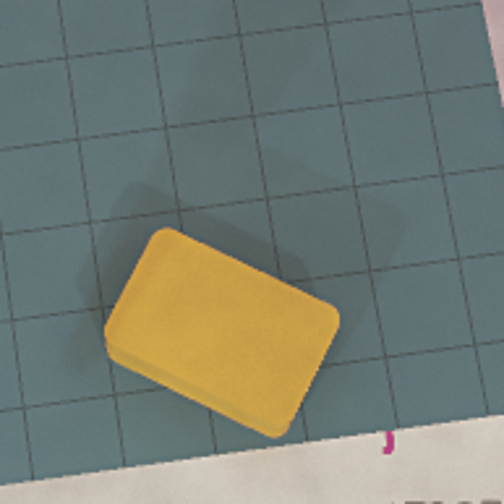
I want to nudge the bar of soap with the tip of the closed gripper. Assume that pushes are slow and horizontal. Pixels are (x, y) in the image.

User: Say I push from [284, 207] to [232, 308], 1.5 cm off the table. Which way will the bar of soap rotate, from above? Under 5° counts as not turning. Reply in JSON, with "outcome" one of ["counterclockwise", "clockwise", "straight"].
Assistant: {"outcome": "straight"}
